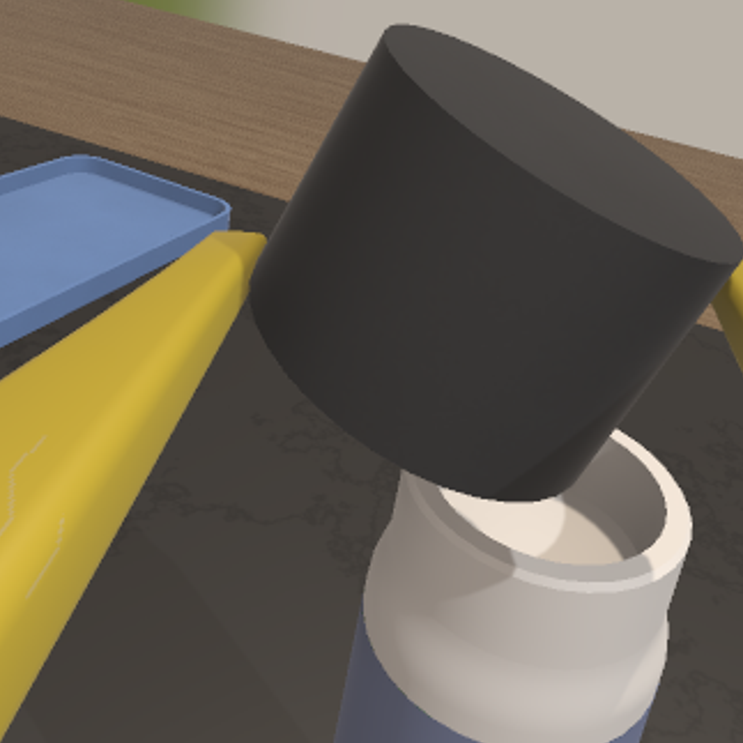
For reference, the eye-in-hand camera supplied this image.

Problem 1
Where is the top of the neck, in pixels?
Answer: (548, 477)
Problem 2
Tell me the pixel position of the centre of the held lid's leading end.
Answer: (423, 355)
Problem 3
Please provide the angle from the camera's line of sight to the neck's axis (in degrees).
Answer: 55
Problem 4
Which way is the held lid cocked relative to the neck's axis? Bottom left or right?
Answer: Left
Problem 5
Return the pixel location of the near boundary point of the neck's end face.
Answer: (537, 574)
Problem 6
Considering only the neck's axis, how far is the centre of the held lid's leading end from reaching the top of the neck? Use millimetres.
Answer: 17.5 mm
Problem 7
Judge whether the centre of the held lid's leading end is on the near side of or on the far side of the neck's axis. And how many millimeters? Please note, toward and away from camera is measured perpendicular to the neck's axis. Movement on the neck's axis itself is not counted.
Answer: 8.0 mm to the near side
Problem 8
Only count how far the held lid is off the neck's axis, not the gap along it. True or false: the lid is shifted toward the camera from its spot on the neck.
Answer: True
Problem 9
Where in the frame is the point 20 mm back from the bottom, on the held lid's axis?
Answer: (510, 220)
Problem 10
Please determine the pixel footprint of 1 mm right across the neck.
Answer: 7.7
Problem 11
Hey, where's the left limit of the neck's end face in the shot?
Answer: (414, 442)
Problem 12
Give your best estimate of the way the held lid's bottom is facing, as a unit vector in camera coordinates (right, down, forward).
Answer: [-0.50, 0.81, 0.30]
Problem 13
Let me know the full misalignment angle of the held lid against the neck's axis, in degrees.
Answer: 19
